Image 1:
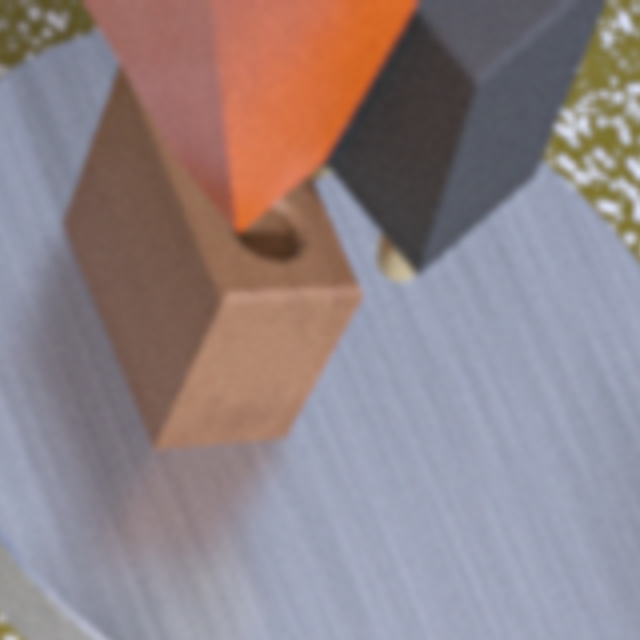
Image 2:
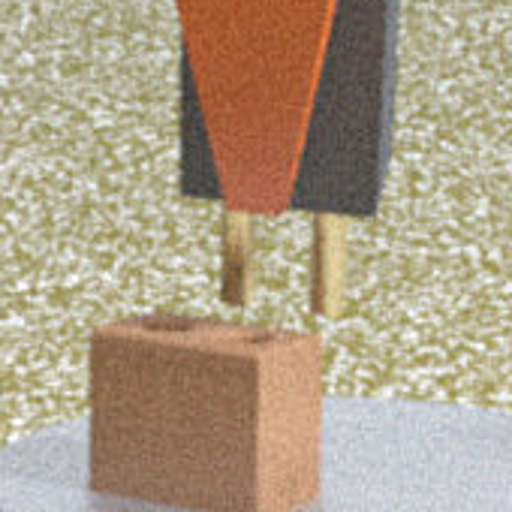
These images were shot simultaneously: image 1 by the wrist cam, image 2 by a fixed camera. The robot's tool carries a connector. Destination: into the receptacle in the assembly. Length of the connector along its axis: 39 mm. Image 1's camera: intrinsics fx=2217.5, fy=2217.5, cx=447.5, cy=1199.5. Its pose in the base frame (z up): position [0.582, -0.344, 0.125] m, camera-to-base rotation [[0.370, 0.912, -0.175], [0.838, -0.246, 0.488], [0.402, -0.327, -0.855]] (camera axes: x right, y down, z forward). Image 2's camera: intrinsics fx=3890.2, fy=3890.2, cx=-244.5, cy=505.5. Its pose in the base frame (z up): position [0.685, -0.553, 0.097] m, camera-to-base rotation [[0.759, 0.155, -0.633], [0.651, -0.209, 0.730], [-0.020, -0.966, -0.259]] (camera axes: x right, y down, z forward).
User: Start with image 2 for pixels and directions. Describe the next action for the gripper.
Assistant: Tilt the connector's top 28 degrees to the far side, pivoting on its bottom. Turn it 24 degrees clockwise, as seen from its top. Move the connector 6.7 mm left and 1.8 mm to the near side. Then slide it straight in.
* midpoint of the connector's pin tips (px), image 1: (356, 205)
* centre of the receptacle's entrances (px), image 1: (245, 173)
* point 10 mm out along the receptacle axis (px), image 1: (300, 51)
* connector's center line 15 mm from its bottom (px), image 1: (379, 100)
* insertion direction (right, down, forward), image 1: [-0.40, 0.33, 0.86]
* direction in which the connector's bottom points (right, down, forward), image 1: [-0.13, -0.05, 0.99]
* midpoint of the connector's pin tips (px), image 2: (281, 301)
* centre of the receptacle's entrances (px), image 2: (205, 331)
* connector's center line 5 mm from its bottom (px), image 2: (283, 257)
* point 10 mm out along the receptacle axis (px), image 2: (206, 220)
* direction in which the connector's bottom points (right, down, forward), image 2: [0.07, 0.73, 0.68]
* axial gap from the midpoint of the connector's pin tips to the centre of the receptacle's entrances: 2.4 mm
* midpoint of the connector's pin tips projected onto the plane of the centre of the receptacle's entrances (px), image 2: (281, 327)
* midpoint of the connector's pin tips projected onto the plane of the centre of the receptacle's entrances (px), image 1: (343, 231)
